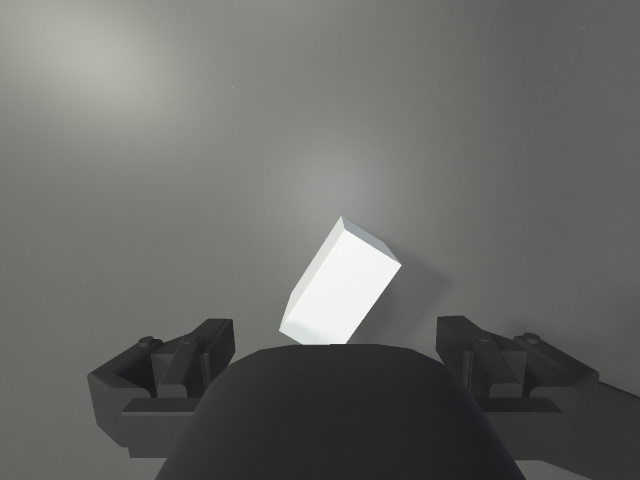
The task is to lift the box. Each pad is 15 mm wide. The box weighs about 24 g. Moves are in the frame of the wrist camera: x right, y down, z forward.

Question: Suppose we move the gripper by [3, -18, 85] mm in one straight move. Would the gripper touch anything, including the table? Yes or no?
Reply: Yes

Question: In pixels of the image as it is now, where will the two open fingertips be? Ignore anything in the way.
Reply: [273, 271] and [392, 269]

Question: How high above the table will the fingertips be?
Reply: -11 mm

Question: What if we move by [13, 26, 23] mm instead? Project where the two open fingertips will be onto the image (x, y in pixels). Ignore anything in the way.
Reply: [275, 373] and [445, 373]

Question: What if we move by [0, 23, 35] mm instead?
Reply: [253, 358] and [410, 357]
